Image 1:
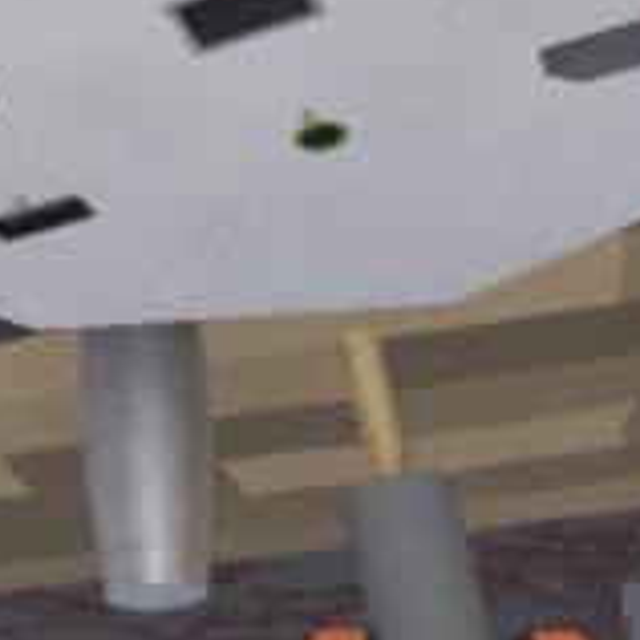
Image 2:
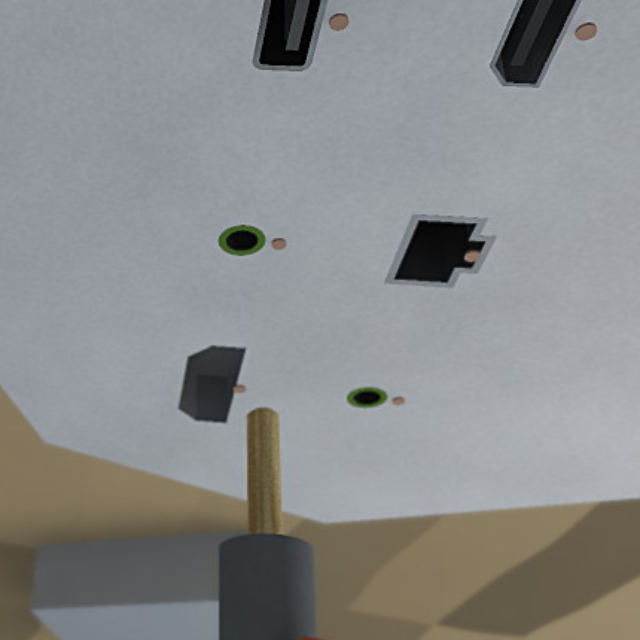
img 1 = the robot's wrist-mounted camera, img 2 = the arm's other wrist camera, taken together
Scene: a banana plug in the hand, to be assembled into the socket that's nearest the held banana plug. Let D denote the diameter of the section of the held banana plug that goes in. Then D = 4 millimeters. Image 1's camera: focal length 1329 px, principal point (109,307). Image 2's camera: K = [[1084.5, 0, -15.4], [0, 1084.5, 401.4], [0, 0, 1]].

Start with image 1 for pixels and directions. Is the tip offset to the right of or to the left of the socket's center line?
Right

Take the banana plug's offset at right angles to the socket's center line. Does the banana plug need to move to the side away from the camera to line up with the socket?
Yes

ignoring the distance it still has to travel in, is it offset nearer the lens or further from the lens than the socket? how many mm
nearer the lens, 3.0 mm

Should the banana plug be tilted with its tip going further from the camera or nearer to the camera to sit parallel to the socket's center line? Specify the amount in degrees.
Nearer, 3°

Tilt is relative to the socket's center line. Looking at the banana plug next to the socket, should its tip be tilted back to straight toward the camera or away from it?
Its tip should be tilted back toward the camera.

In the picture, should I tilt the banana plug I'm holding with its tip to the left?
No

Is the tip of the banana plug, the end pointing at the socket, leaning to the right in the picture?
No
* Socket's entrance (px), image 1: (321,136)
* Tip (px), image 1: (356,332)
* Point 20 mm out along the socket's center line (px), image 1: (343,291)
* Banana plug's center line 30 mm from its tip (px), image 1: (425,614)
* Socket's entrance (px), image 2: (241,240)
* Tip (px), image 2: (262,412)
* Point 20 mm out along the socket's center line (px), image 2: (241,361)
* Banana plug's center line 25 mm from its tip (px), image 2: (266,607)
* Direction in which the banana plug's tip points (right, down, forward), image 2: [0.10, -0.89, 0.45]
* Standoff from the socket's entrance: 26.5 mm
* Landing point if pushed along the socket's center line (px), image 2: (261,248)
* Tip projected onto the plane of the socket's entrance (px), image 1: (325,121)
